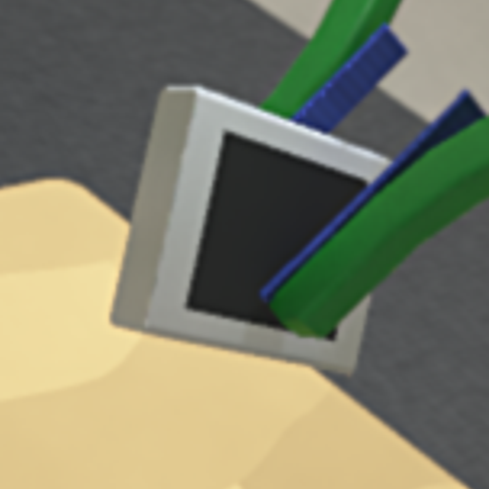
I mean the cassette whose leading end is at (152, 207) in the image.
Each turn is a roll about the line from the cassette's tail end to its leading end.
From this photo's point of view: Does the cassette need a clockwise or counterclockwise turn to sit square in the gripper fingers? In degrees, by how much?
Clockwise, 30 degrees
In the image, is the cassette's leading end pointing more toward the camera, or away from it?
Toward
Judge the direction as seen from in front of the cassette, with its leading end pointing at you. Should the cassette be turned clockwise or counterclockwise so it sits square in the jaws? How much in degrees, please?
Clockwise, 30 degrees
